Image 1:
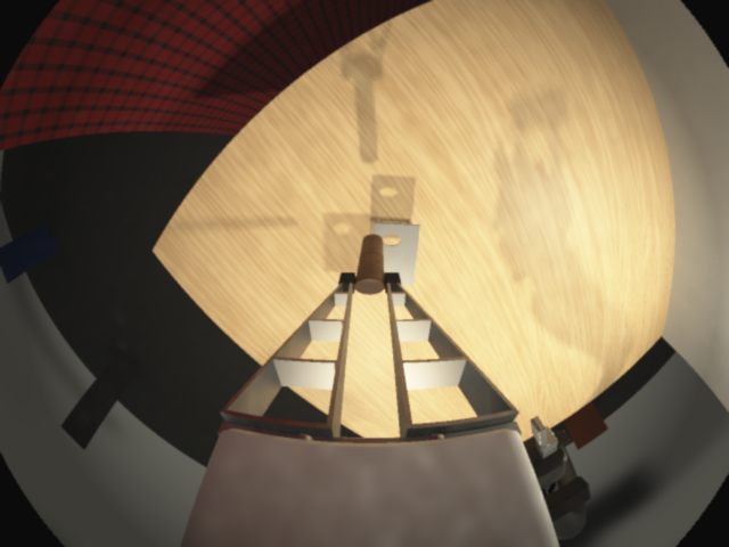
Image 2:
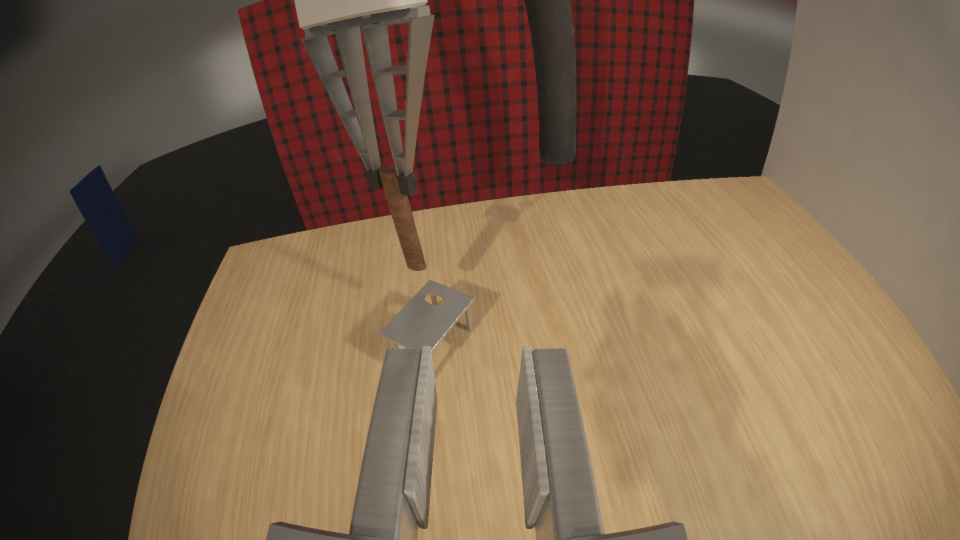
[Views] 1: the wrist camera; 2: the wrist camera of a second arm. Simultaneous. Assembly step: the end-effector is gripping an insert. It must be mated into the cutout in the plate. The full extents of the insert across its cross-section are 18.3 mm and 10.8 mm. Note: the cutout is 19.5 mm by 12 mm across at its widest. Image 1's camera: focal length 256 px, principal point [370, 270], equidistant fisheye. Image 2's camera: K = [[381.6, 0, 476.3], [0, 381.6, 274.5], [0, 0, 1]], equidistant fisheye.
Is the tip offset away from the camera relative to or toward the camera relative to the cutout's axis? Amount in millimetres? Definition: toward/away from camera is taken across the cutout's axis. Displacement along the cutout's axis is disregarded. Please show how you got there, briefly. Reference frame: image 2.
Image 2: tip at [416, 266], cutout at [434, 299]
Image 1: tip at [372, 239], cutout at [391, 240]
Let g be the gap along the axis, d the offset away from image 2's camera, and s the offset to the right in image 2
s ≈ -8.5 mm
In image 2 it looks 29.0 mm out along the axis: 0.71 g + 0.7 d + 0.01 s = 29.0
In image 1 it looks -4.5 mm out along the axis: 0.32 g - 0.84 d - 0.45 s = -4.5
Solving: g = 22.7 mm, d = 18.5 mm
So: away, 18.5 mm
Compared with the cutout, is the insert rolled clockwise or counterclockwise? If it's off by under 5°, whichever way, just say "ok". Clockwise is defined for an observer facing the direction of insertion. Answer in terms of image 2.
ok
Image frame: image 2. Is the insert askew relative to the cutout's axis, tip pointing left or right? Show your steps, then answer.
Tip at [416, 266]
50 mm back along its center line: [401, 214]
If it were straight, that would be at [404, 214]
The difference has a component of 2.6 px left
At about 1.38 px/mm, that's 2.6 / 1.38 = 1.9 mm
Its tail end leans asin(1.9 / 50) = 2° that way, so its tip points right
So: right
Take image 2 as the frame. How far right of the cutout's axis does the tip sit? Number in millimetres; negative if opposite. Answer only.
-8.5
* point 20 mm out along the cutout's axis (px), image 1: [393, 246]
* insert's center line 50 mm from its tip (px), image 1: [371, 262]
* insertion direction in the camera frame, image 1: [0.00, -0.42, 0.91]
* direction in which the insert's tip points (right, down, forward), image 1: [0.03, -0.44, 0.90]
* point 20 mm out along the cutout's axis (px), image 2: [431, 281]
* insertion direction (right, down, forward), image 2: [0.08, 0.74, 0.67]
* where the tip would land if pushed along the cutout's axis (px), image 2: [421, 286]
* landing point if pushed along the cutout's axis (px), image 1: [372, 232]
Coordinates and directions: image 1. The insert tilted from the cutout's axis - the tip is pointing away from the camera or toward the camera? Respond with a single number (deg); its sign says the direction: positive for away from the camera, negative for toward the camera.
-1
